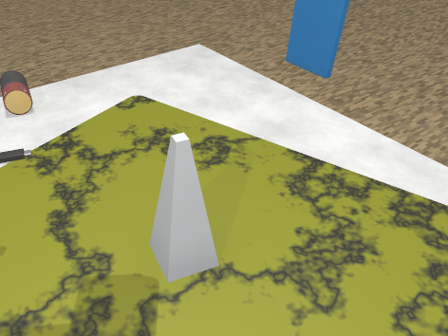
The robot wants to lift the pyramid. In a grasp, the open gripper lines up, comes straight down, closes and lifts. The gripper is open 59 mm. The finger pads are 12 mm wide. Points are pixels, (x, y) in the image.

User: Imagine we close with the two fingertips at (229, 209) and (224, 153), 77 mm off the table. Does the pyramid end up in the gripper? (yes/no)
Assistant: no
